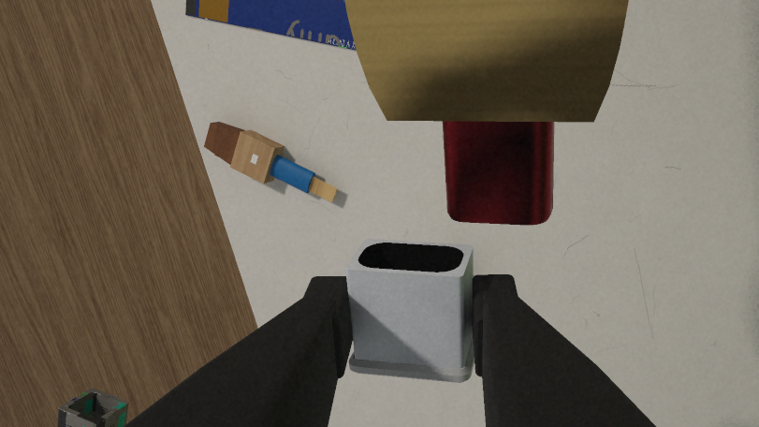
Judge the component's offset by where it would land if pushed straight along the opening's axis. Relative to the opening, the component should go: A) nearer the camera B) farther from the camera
B

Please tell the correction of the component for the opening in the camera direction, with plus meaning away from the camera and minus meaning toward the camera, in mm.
+1.1 mm

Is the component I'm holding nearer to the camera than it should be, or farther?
It's nearer than it should be.

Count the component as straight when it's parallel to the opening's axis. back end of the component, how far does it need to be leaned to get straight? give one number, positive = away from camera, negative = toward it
-2°

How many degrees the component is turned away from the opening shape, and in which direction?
4° clockwise

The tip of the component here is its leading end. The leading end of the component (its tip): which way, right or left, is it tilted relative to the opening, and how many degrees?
Right, 2°

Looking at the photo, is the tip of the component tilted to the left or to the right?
To the right.

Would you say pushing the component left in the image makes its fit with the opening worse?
No
